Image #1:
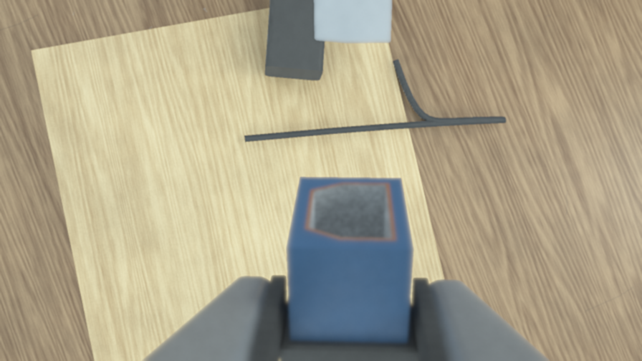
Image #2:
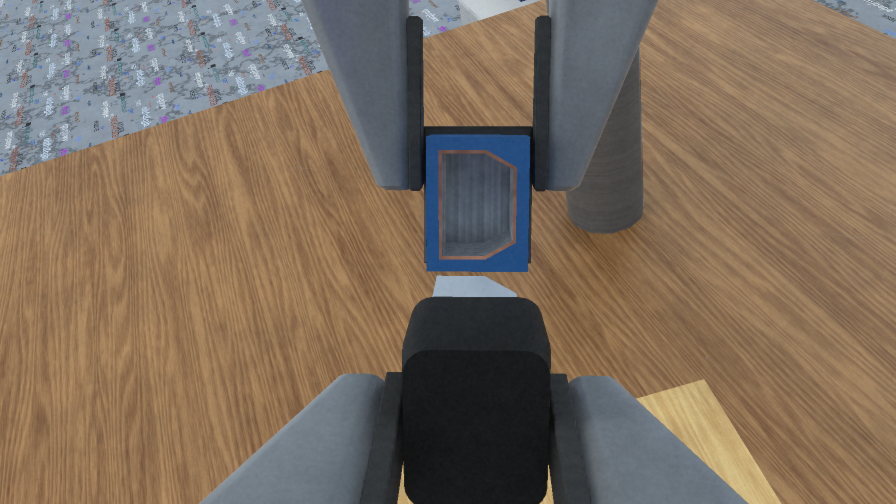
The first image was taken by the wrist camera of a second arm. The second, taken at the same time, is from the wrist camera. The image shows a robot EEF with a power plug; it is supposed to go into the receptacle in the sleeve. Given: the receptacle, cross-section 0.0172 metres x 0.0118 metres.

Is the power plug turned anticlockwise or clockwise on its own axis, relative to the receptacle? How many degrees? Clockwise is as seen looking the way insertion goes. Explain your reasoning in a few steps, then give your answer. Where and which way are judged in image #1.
Across its tip, its midline runs from [317, 33] to [387, 33]
Matched to the receptacle, that would run from [317, 33] to [387, 33]
So it's rolled about 0°
=> 0 degrees
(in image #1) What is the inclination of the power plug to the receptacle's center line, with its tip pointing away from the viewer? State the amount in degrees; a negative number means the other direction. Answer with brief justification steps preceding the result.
If it were straight, the power plug would be seen about 78° from end-on
It's seen about 81° from end-on
Its rear end leans 81 - 78 = 3° away from the viewer, so its tip points toward the viewer
=> -3
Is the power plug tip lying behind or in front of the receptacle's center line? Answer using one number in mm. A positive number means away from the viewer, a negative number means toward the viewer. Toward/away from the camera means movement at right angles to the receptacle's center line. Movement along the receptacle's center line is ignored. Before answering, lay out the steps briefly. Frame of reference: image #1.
Tip at [352, 33], receptacle at [350, 209]
Gap along the axis ≈ 23.3 mm
Pushed straight in, it lands at [350, 167]
Its miss has a component of 41.6 px away from the viewer
Scale that way ≈ 2.67 px/mm
Offset = 41.6 / 2.67 = 15.6 mm
=> 15.6
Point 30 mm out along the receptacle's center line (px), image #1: [352, 6]
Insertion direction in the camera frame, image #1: [0.01, 0.90, 0.44]
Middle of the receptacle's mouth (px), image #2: [477, 205]
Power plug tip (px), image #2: [476, 332]
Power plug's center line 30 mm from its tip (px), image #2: [475, 416]
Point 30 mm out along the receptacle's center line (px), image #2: [476, 229]
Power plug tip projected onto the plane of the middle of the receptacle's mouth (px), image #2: [477, 296]
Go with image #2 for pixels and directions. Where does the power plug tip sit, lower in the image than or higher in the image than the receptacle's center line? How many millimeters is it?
Lower, 15.6 mm
